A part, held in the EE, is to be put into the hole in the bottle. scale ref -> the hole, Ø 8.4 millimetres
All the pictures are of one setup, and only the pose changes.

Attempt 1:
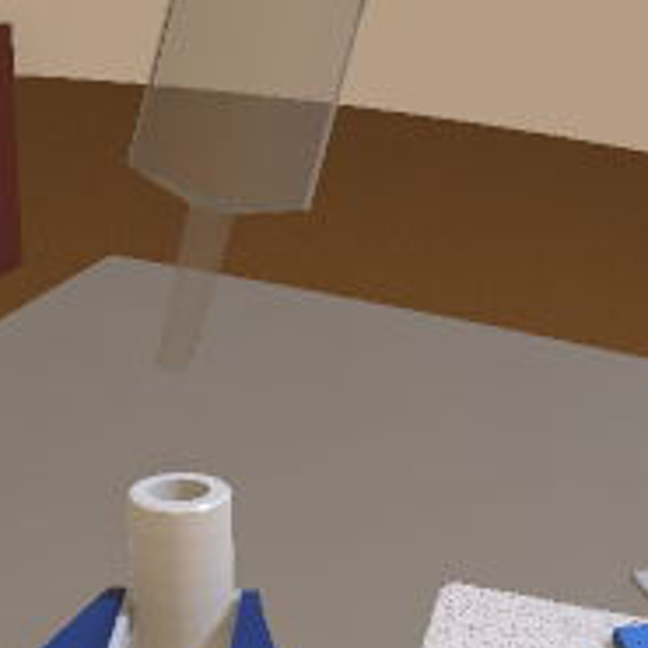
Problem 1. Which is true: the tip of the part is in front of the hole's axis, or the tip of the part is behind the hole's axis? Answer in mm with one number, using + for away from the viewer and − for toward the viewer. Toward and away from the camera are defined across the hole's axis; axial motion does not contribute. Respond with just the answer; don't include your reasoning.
-1

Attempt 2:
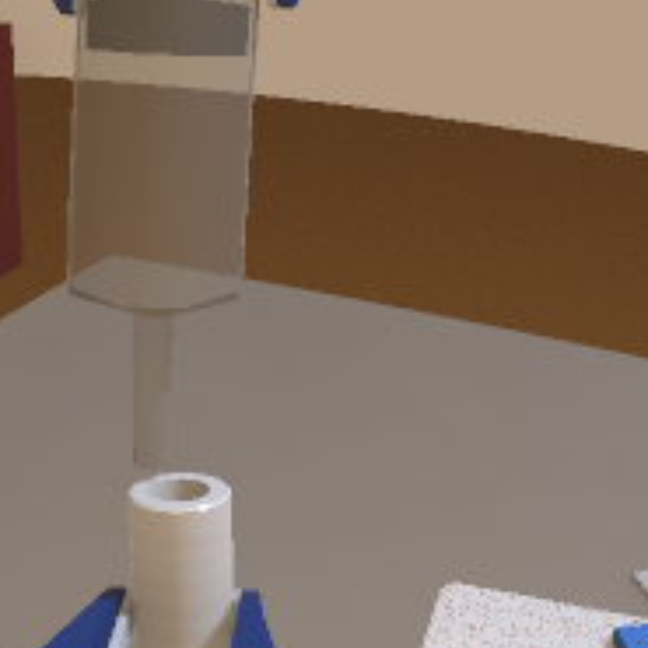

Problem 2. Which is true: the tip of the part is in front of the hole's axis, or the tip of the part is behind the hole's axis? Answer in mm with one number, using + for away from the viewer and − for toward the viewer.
5

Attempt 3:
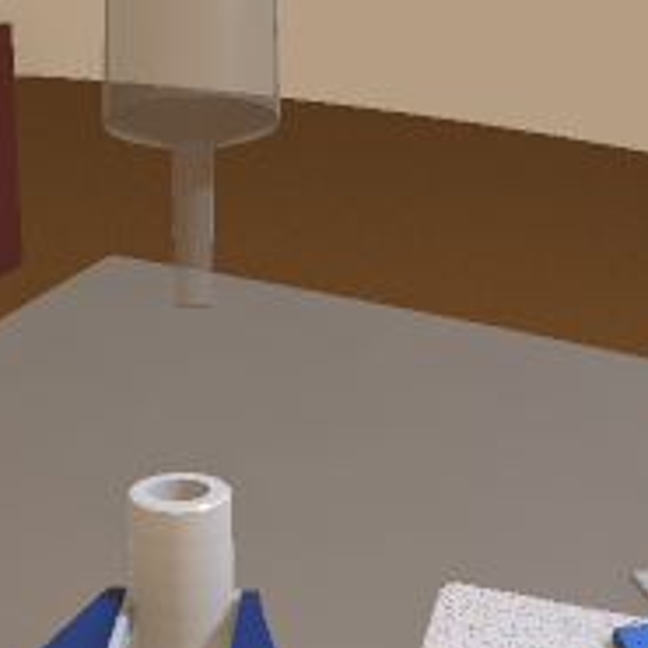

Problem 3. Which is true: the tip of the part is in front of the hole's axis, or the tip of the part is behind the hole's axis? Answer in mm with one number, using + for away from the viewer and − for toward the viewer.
-1

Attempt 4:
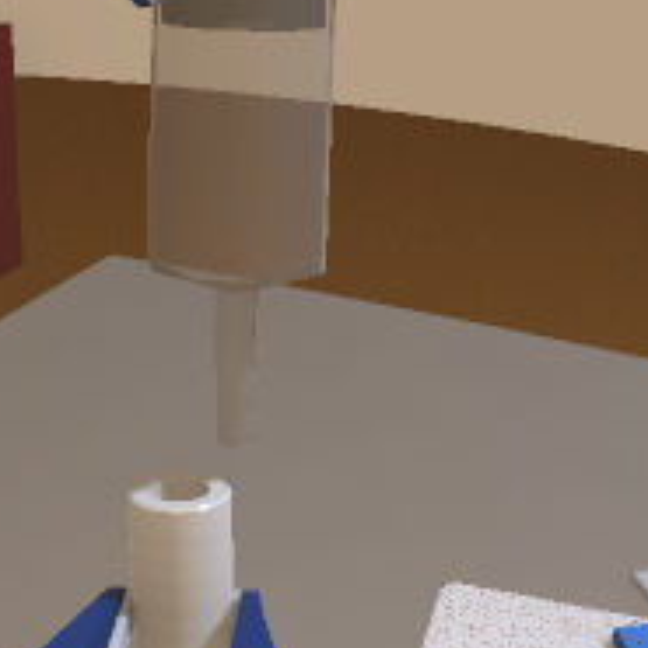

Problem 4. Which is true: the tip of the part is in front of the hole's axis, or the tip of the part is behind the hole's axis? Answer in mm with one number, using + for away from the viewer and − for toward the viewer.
4
